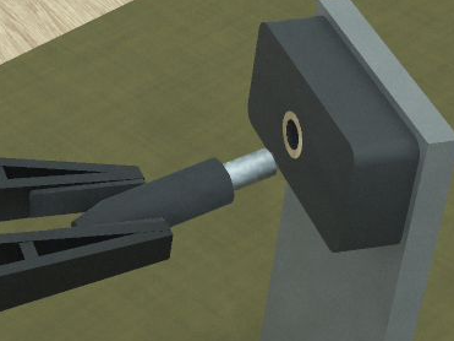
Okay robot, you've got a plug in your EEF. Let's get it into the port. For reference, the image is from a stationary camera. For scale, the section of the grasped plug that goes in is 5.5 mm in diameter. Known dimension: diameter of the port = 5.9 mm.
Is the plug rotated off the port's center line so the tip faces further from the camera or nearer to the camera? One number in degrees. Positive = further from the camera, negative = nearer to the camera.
3
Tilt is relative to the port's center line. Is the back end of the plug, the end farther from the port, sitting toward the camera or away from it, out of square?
Toward the camera
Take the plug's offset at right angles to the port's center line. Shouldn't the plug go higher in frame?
Yes
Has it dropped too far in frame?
Yes
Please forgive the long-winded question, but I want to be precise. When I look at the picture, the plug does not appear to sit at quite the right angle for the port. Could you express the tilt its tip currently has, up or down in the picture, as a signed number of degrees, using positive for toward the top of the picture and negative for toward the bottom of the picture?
+13°
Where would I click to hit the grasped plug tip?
[272, 160]
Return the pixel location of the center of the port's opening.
[292, 134]
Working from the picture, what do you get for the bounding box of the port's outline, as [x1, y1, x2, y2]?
[286, 119, 298, 150]
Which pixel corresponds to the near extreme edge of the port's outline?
[298, 133]
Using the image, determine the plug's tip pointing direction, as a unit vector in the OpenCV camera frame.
[0.92, -0.33, 0.22]
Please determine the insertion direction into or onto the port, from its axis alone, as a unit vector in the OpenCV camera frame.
[0.98, -0.11, 0.16]
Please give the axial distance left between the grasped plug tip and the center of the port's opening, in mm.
5.1 mm
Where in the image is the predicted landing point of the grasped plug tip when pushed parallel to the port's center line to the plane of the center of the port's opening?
[297, 157]
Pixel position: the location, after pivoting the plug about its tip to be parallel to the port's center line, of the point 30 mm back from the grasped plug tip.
[119, 179]
